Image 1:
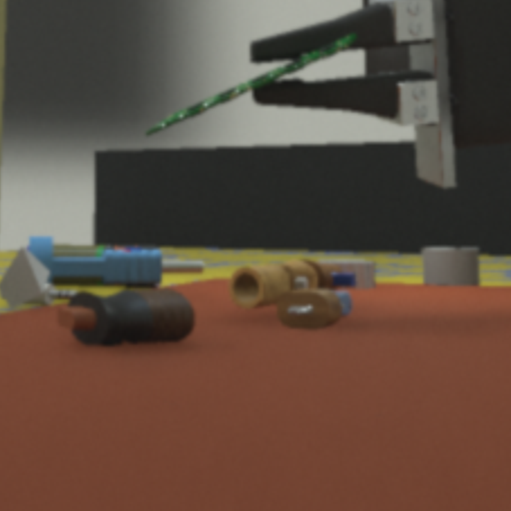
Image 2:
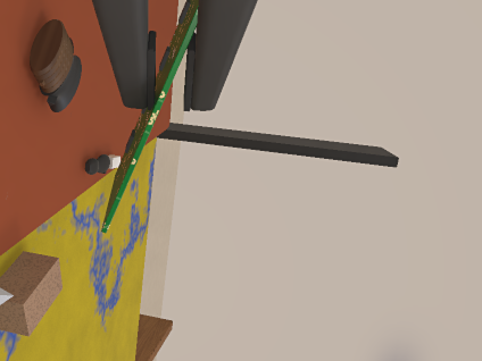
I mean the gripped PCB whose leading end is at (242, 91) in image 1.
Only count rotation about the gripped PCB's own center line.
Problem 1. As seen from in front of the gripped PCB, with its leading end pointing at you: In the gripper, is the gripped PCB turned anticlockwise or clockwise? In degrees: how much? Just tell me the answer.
21.7° anticlockwise
